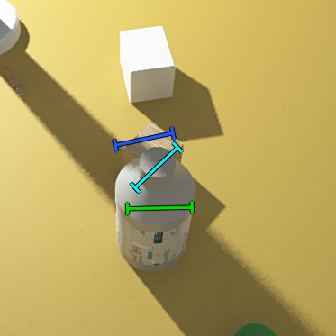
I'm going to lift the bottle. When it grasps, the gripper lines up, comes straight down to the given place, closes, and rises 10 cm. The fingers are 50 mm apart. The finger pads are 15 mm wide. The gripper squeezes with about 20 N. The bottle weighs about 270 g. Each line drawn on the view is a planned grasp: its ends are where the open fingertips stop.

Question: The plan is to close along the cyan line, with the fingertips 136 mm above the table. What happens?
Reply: It's held firmly, and lifts cleanly.
